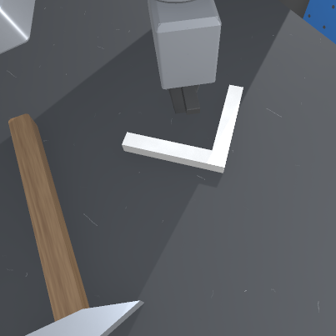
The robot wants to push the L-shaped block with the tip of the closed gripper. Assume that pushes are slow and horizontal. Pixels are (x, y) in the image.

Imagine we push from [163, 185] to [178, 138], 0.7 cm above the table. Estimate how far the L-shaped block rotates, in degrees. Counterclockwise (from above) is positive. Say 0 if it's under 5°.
-14
